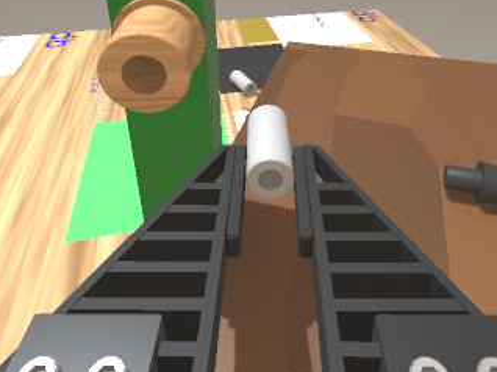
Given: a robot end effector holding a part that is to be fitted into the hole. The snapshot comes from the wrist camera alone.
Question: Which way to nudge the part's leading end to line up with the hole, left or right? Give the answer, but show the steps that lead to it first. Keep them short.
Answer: Tip at (267, 122), hole at (144, 75)
Gap along the axis ≈ 3.0 mm
Pushed straight in, it lands at (267, 115)
Its miss has a component of 127.2 px right
Scale that way ≈ 3.99 px/mm
Offset = 127.2 / 3.99 = 31.9 mm
So: left
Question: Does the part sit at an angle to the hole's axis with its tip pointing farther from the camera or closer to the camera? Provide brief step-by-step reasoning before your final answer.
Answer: Tip at (267, 122)
20 mm back along its center line: (270, 171)
If it were straight, that would be at (273, 176)
The difference has a component of 4.3 px closer to the camera
At about 3.75 px/mm, that's 4.3 / 3.75 = 1.1 mm
Its rear end leans asin(1.1 / 20) = 3° that way, so its tip points farther from the camera
So: farther
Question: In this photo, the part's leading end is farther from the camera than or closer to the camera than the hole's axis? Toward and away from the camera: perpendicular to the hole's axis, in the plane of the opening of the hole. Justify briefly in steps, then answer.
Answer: Tip at (267, 122), hole at (144, 75)
Gap along the axis ≈ 3.0 mm
Pushed straight in, it lands at (267, 115)
Its miss has a component of 25.8 px farther from the camera
Scale that way ≈ 3.4 px/mm
Offset = 25.8 / 3.4 = 7.6 mm
So: farther
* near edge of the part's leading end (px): (271, 105)
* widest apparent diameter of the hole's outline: 46 px
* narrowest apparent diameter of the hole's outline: 39 px
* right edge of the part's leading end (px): (287, 125)
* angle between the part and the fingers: 4°
